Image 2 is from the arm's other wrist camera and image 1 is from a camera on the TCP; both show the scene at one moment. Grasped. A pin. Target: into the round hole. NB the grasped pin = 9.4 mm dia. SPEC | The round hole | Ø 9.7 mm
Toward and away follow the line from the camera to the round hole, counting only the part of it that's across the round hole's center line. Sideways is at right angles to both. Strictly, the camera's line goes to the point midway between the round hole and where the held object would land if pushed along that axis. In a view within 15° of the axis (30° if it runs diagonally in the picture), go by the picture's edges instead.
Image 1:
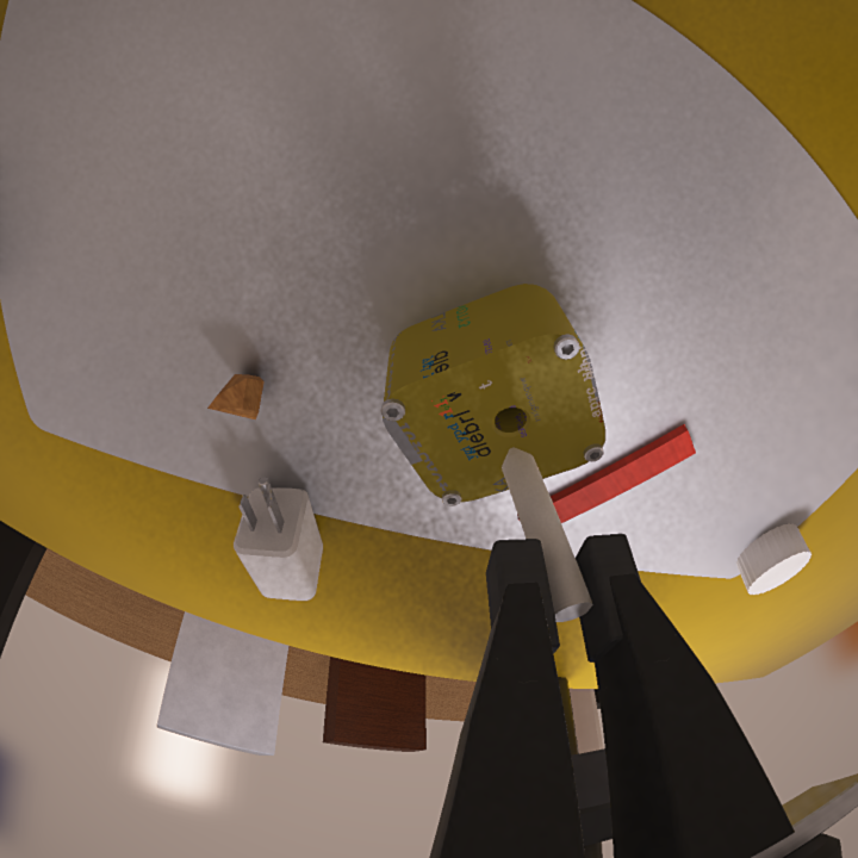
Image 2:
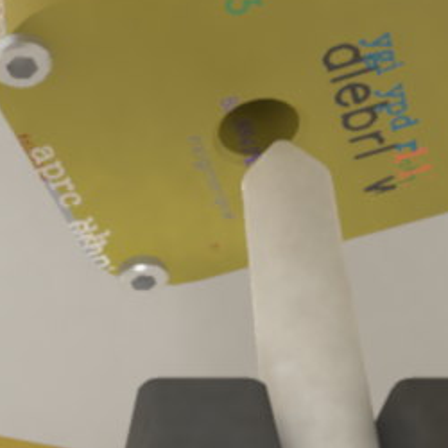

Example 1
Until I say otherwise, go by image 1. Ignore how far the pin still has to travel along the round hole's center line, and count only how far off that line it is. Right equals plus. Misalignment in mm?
-1 mm
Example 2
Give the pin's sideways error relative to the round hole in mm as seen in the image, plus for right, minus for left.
-1 mm
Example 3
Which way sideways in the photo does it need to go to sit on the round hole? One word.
right
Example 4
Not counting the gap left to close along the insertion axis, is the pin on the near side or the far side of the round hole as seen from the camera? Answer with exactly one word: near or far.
far
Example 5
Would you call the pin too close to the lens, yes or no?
No
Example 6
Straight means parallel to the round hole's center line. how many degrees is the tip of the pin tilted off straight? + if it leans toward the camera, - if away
+2°
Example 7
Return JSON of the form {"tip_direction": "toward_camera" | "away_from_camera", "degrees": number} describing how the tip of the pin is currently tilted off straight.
{"tip_direction": "toward_camera", "degrees": 2}
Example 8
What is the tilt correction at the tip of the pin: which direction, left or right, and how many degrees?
Right, 7°
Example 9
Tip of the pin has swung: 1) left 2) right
1
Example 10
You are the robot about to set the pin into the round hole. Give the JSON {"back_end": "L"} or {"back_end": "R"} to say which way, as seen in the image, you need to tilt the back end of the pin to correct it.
{"back_end": "L"}
